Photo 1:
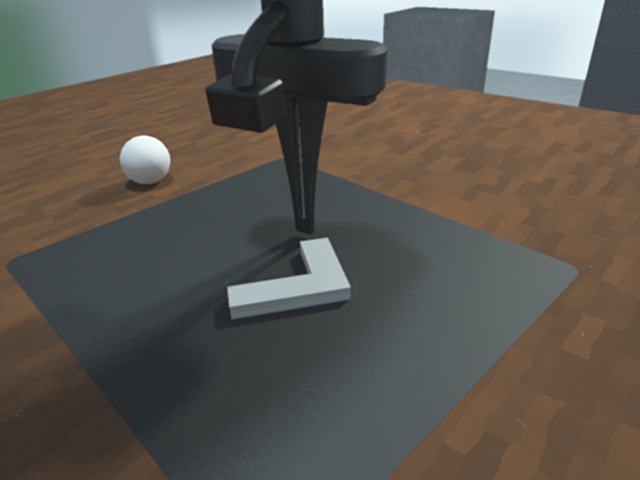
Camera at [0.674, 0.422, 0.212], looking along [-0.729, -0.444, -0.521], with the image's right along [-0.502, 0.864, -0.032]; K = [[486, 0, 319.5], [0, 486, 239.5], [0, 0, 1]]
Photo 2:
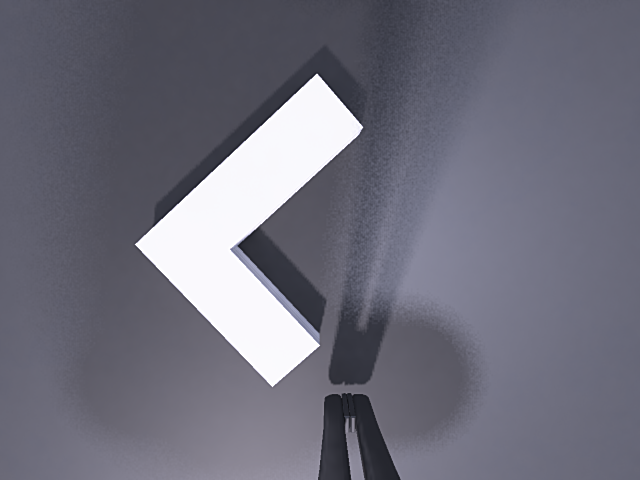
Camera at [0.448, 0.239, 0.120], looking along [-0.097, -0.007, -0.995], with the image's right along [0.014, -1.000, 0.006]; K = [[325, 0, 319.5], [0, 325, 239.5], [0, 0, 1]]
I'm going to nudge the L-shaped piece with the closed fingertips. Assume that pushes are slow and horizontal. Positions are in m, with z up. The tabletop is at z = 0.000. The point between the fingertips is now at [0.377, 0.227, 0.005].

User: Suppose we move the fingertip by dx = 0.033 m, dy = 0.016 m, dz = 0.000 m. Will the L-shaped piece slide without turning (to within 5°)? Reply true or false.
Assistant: true
